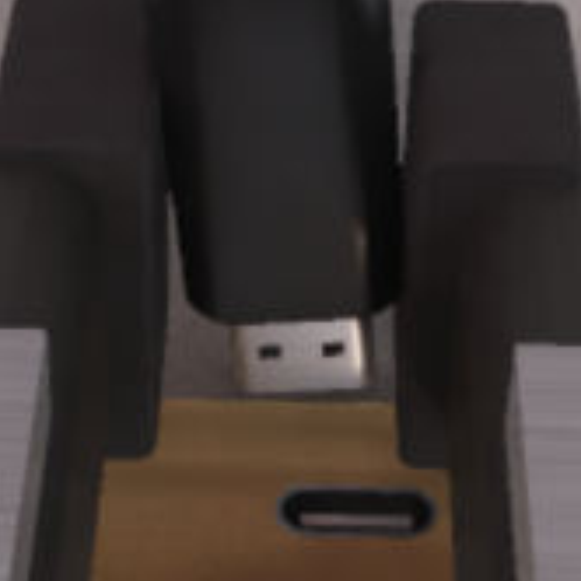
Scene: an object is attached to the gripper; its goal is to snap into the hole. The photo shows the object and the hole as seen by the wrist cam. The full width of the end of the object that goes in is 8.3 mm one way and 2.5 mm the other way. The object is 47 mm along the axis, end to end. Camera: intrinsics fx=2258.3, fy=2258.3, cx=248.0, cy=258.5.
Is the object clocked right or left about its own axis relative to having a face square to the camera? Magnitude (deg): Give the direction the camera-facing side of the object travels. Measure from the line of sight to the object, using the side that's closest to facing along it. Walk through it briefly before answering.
Across its tip, its midline runs from [237, 382] to [375, 376]
Square to the camera, that would run from [237, 386] to [375, 372]
So it's rolled about 5° left
Answer: Left, 5°

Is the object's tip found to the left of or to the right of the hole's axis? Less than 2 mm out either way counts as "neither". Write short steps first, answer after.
Tip at [306, 379], hole at [356, 511]
Gap along the axis ≈ 7.2 mm
Pushed straight in, it lands at [306, 461]
Its miss has a component of 51.0 px left
Scale that way ≈ 16.53 px/mm
Offset = 51.0 / 16.53 = 3.1 mm
Answer: Left

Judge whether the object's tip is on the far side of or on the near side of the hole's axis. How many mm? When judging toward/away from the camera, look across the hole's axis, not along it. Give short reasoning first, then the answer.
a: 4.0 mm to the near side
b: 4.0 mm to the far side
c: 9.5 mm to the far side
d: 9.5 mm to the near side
Tip at [306, 379], hole at [356, 511]
Gap along the axis ≈ 7.2 mm
Pushed straight in, it lands at [306, 461]
Its miss has a component of 49.3 px to the far side
Scale that way ≈ 12.41 px/mm
Offset = 49.3 / 12.41 = 4.0 mm
Answer: b

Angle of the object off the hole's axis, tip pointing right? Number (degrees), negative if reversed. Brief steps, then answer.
Tip at [306, 379]
20 mm back along its center line: [277, 100]
If it were straight, that would be at [307, 115]
The difference has a component of 30.4 px left
At about 18.75 px/mm, that's 30.4 / 18.75 = 1.6 mm
Its rear end leans asin(1.6 / 20) = 5° that way, so its tip points right
Answer: 5

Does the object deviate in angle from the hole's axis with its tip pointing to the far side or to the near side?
Near side
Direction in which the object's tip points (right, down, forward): [0.09, 0.78, 0.62]
